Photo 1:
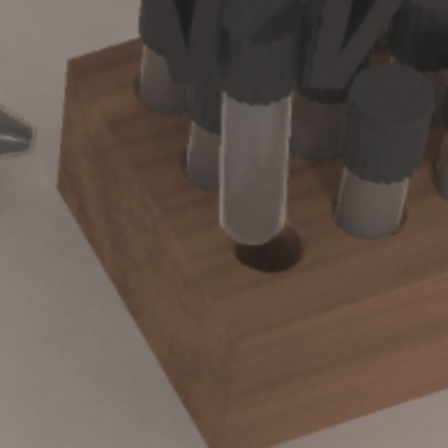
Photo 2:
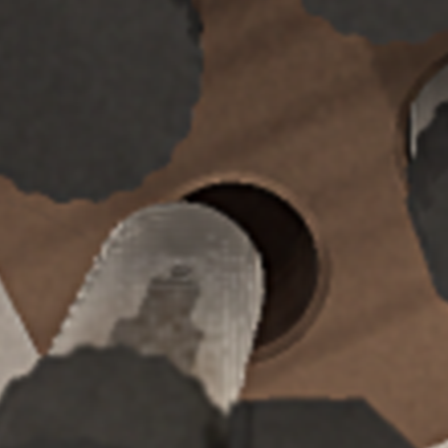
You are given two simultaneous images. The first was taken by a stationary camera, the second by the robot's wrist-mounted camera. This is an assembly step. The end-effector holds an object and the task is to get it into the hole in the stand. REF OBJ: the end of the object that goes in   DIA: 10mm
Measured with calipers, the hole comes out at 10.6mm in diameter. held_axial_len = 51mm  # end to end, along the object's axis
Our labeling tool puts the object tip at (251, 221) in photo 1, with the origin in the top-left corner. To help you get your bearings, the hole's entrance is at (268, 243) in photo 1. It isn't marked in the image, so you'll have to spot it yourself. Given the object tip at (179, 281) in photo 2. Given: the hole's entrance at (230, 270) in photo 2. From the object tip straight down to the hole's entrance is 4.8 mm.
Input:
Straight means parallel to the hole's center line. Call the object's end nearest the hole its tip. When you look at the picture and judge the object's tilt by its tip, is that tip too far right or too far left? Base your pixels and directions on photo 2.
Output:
The tip is too far right.
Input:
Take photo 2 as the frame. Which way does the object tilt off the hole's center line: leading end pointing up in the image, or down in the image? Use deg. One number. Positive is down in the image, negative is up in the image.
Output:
-2
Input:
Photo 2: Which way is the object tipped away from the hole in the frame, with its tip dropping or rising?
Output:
rising
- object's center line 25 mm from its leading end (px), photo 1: (255, 122)
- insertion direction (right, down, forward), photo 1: [0.09, 0.63, 0.77]
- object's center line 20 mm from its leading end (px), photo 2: (145, 373)
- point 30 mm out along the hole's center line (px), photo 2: (231, 393)
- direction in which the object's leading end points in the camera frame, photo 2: [0.18, -0.28, 0.94]
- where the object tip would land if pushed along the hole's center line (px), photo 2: (181, 264)
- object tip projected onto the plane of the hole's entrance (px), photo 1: (248, 240)
